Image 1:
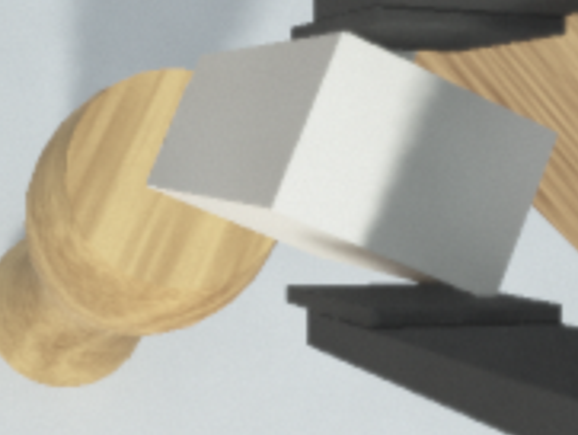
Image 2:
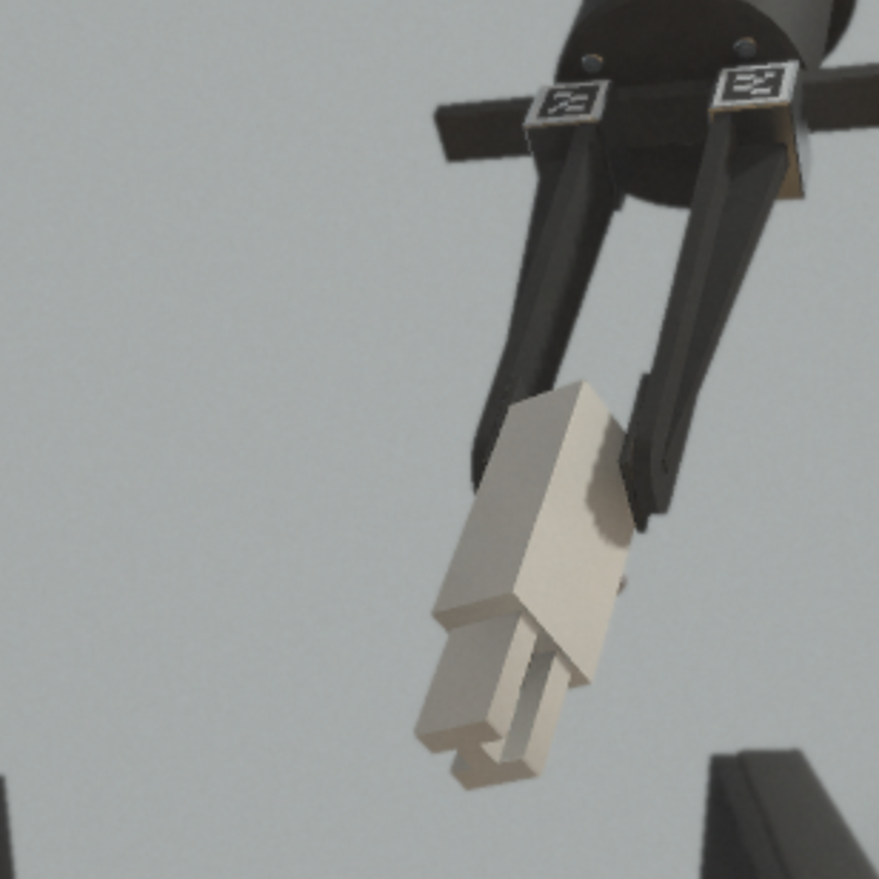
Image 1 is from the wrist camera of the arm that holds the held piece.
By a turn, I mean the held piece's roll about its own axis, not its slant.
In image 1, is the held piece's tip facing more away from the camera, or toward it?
away
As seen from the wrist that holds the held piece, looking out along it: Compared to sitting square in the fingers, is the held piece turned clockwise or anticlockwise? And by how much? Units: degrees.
22° clockwise
